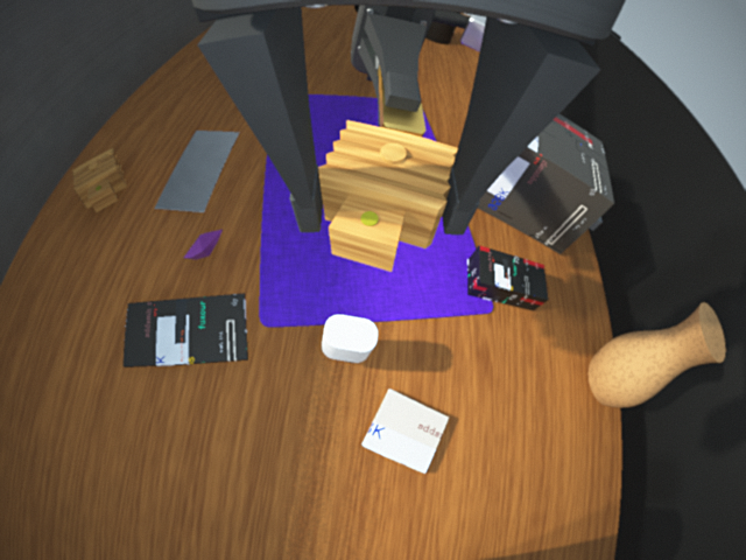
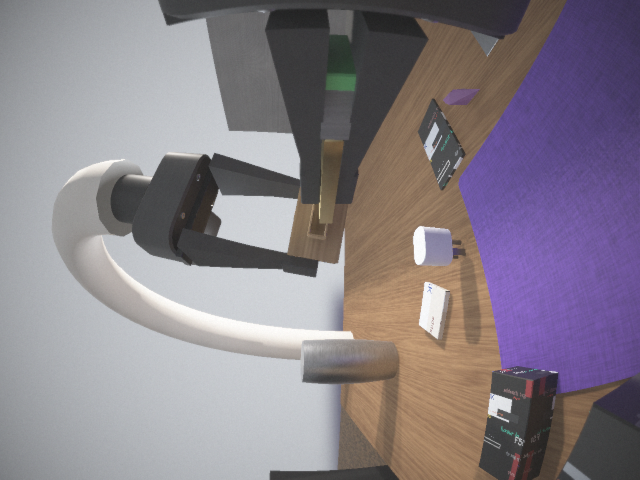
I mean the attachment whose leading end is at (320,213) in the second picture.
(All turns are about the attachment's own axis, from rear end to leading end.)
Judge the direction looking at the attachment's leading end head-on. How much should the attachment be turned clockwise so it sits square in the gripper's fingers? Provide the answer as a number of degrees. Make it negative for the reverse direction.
0.5
